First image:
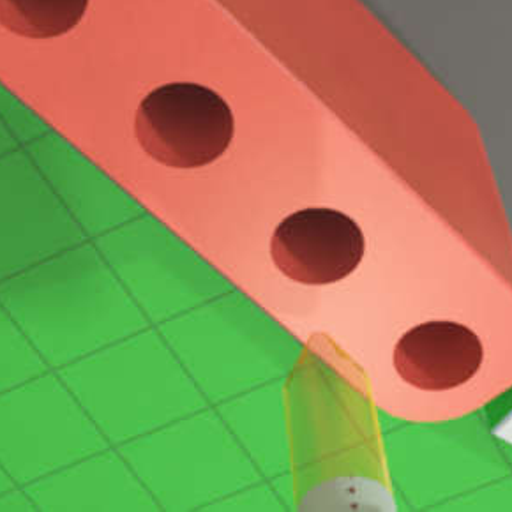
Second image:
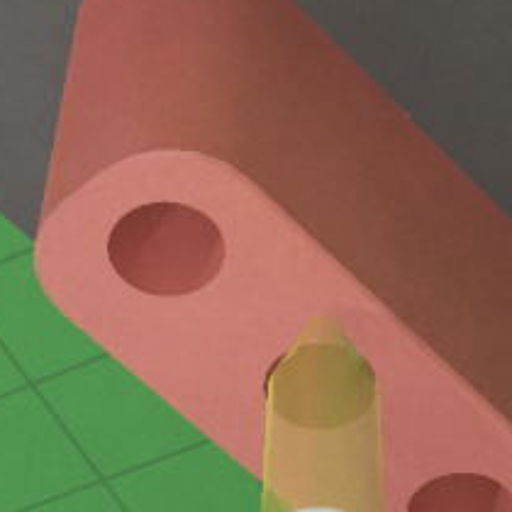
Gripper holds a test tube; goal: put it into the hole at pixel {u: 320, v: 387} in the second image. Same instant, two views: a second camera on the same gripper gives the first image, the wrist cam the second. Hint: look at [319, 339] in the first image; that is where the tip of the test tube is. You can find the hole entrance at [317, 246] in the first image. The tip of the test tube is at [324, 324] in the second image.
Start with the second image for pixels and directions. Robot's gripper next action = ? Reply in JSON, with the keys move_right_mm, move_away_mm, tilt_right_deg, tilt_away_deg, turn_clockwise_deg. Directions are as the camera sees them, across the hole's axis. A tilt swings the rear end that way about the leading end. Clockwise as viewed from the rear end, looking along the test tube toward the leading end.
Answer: {"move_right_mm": -0.9, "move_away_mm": 12.3, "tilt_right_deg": 3, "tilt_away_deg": -1, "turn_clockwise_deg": 0}

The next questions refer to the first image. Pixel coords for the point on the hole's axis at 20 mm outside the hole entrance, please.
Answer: [325, 347]

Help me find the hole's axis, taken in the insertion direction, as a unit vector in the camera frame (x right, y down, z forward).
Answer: [0.00, -0.44, 0.90]

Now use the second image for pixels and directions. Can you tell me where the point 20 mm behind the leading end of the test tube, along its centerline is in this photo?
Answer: [322, 467]

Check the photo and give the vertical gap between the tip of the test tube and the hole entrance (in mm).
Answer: 3.9 mm

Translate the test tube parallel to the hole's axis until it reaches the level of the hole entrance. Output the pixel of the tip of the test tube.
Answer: [322, 300]

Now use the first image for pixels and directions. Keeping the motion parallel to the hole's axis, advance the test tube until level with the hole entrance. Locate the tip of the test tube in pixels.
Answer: [317, 320]

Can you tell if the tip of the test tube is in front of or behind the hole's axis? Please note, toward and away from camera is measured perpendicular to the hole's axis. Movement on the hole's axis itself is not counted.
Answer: Behind

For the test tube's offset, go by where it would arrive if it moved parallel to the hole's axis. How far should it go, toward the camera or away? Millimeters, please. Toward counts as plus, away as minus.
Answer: +12.3 mm
